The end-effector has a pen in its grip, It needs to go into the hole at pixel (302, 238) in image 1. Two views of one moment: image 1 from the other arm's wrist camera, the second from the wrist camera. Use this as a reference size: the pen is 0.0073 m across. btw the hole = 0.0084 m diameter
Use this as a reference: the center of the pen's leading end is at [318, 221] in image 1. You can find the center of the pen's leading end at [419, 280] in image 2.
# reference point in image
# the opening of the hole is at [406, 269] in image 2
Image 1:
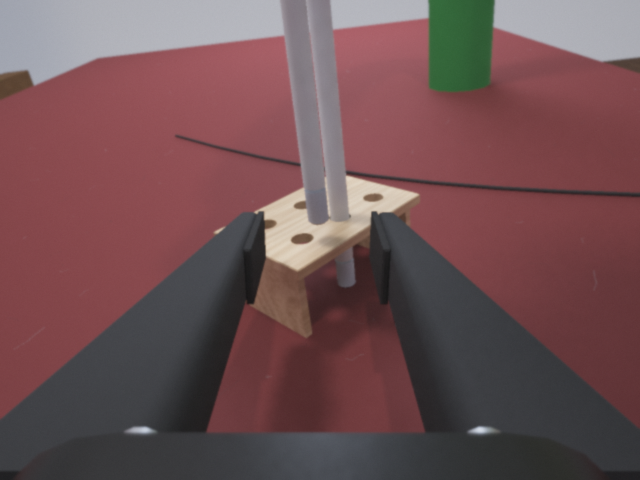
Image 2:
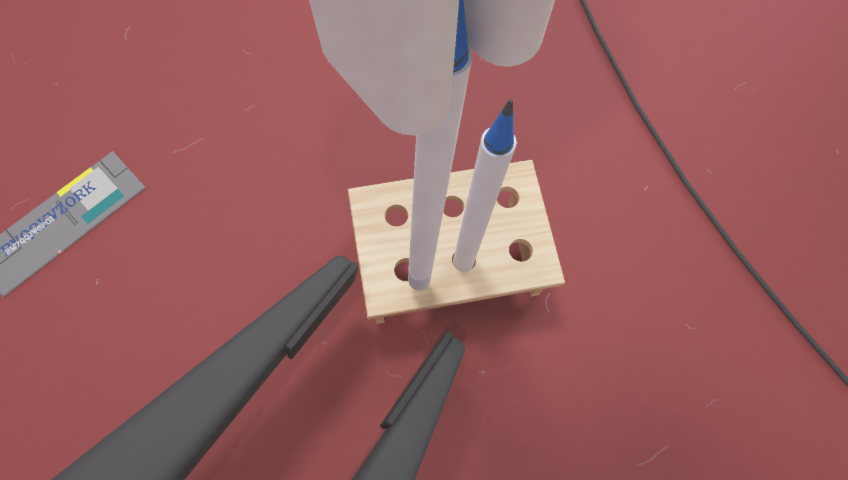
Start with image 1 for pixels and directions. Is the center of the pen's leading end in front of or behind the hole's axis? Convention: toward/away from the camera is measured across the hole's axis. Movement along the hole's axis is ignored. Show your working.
Image 1: lower end at [318, 221], hole at [302, 238]
Image 2: lower end at [419, 280], hole at [406, 269]
Let g be the gap along the axis, d the offset away from image 1's camera, and s the offset to the right in image 1
s ≈ 6.6 mm
In image 1 it looks 4.9 mm out along the axis: 0.88 g + 0.48 d - 0.01 s = 4.9
In image 2 it looks -3.6 mm out along the axis: 0.27 g + 0.81 d - 0.52 s = -3.6
Solving: g = 7.0 mm, d = -2.6 mm
Answer: In front
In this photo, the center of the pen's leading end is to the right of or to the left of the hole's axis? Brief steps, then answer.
Lower end at [318, 221], hole at [302, 238]
Gap along the axis ≈ 7.2 mm
Pushed straight in, it lands at [321, 239]
Its miss has a component of 18.6 px to the right
Scale that way ≈ 2.83 px/mm
Offset = 18.6 / 2.83 = 6.6 mm
Answer: Right
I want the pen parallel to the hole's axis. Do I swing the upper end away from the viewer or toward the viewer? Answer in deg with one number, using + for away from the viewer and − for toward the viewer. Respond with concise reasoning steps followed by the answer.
Lower end at [318, 221]
50 mm back along its center line: [301, 70]
If it were straight, that would be at [300, 71]
The difference has a component of 0.9 px away from the viewer
At about 0.62 px/mm, that's 0.9 / 0.62 = 1.5 mm
Its upper end leans asin(1.5 / 50) = 2° that way, so its lower end points toward the viewer
Answer: -2
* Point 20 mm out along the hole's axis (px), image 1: [294, 187]
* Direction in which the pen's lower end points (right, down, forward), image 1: [0.10, 0.88, 0.46]
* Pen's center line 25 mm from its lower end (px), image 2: [422, 256]
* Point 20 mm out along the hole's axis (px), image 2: [405, 252]
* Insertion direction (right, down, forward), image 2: [-0.02, 0.32, 0.95]
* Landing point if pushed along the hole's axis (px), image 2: [418, 285]
